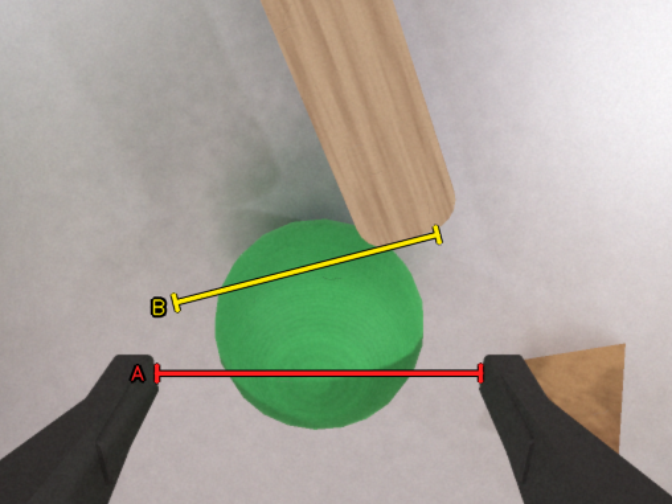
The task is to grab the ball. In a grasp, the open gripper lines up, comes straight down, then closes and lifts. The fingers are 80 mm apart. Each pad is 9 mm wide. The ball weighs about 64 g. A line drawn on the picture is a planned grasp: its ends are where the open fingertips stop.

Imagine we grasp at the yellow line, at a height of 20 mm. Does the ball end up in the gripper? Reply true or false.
true
